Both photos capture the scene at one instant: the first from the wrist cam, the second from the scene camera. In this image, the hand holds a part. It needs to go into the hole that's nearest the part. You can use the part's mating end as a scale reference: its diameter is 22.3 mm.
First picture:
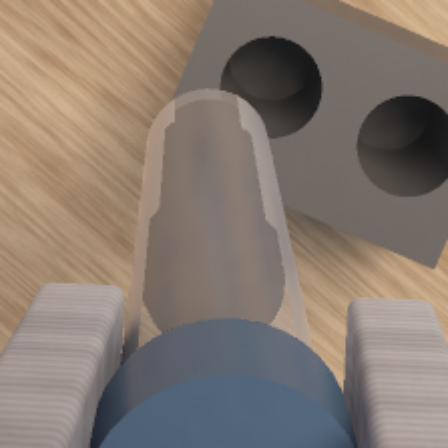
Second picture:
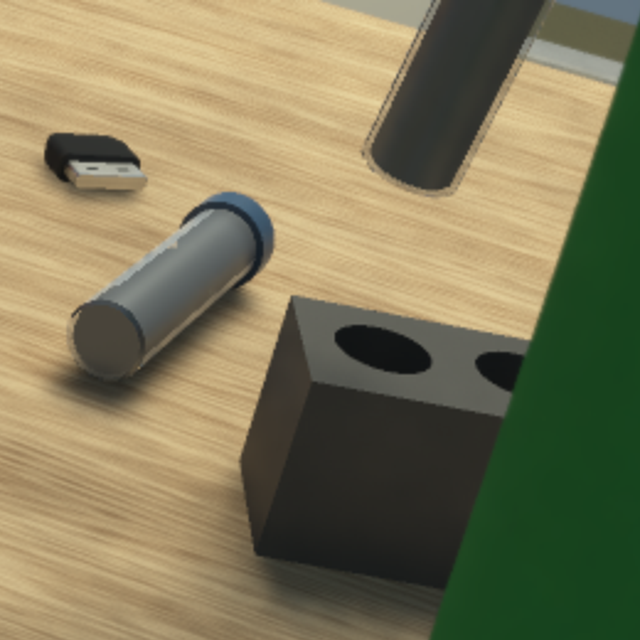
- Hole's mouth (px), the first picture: (271, 87)
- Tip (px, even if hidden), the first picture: (207, 145)
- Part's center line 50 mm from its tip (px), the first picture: (213, 276)
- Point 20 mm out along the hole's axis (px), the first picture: (270, 106)
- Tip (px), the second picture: (407, 172)
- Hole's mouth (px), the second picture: (383, 349)
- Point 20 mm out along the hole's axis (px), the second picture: (410, 270)
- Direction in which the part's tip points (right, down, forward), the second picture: [-0.29, 0.75, 0.60]
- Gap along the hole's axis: 4.44 cm
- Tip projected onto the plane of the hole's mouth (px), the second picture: (346, 354)
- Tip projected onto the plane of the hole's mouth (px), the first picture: (220, 97)

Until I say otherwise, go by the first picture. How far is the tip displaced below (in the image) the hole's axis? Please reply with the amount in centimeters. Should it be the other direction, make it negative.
0.22

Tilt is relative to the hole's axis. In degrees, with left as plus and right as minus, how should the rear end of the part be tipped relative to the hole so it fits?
+5°

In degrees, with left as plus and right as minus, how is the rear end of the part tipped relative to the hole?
-5°

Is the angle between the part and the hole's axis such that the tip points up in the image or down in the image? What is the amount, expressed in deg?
Up, 6°

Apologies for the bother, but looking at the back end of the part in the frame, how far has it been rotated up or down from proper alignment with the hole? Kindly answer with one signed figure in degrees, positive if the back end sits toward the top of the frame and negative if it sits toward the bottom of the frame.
-6°

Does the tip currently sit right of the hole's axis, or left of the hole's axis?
Left

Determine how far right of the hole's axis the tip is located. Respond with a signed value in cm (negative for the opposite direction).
-1.15
